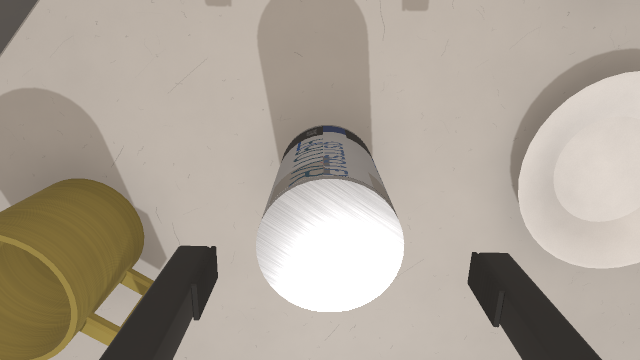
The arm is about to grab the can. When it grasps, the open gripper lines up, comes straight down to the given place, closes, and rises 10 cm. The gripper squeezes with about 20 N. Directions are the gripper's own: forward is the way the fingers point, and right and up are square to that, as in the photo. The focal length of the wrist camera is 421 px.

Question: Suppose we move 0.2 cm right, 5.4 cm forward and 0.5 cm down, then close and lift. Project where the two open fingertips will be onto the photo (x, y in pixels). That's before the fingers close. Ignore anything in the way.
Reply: [247, 217] and [436, 221]

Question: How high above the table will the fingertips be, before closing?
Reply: 9.2 cm

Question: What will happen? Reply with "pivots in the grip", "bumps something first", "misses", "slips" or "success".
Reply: success
